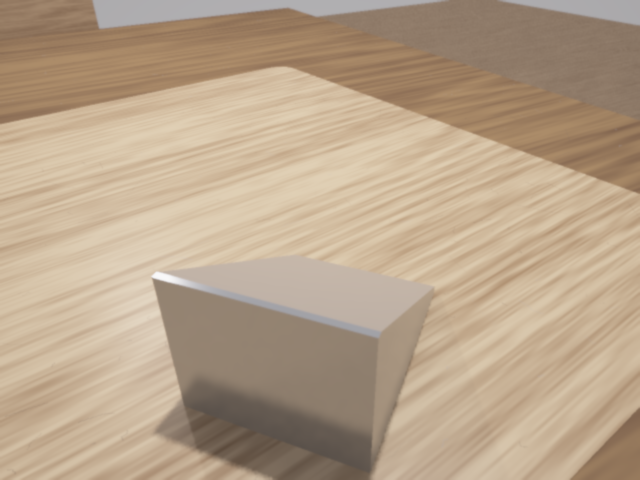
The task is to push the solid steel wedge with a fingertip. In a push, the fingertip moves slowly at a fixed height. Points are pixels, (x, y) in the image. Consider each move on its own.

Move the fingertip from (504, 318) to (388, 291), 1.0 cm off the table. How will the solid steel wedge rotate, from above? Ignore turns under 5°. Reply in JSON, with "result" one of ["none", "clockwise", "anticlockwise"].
{"result": "anticlockwise"}

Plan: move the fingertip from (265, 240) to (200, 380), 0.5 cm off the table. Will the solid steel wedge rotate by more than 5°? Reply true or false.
true

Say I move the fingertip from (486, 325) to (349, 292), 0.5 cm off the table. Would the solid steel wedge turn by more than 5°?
Yes

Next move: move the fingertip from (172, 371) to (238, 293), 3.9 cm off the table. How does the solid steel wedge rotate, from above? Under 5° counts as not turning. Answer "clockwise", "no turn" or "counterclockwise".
clockwise

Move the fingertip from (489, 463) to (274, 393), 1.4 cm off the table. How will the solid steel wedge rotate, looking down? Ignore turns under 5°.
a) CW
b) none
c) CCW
a

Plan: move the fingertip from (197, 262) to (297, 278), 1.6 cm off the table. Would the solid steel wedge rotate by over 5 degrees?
Yes.
